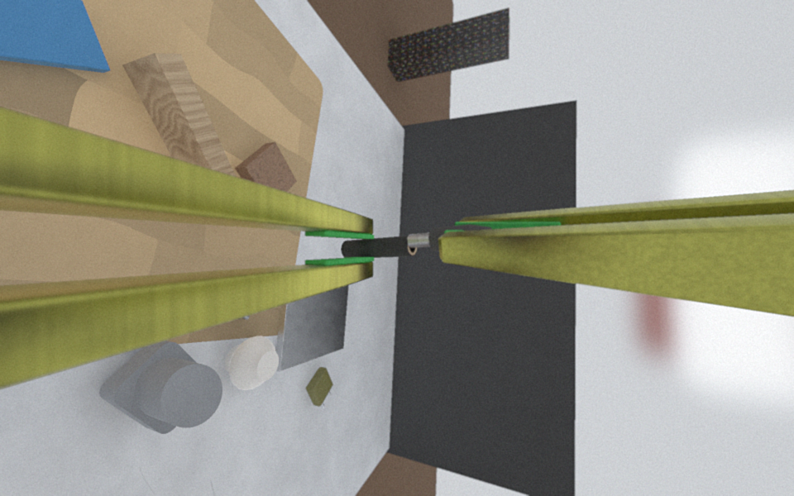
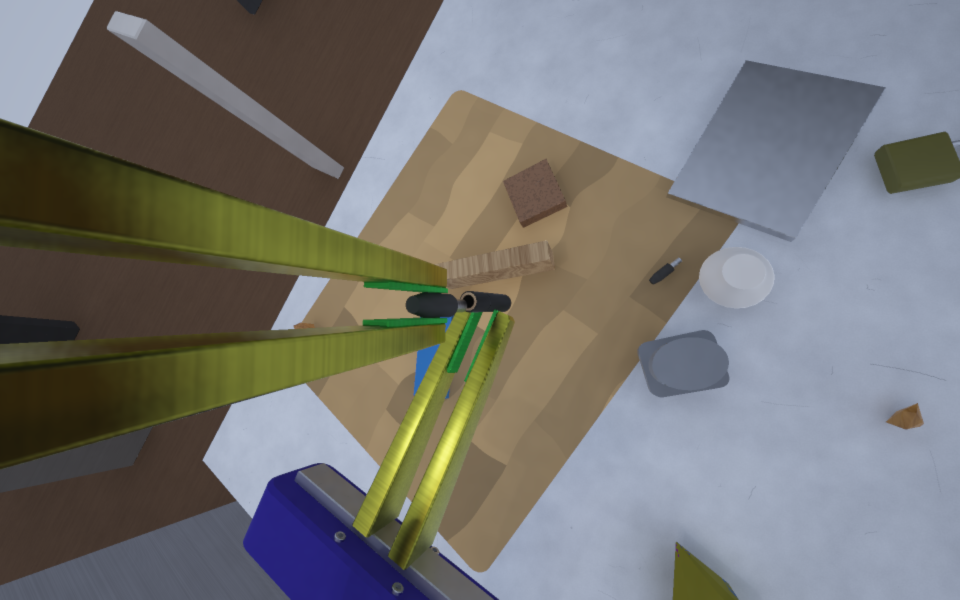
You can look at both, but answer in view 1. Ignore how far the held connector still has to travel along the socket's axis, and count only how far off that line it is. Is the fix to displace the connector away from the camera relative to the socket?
Yes

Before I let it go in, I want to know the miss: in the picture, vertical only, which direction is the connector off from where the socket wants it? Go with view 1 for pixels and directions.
Up

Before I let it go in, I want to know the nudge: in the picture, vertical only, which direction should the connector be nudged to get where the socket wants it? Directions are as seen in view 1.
Down
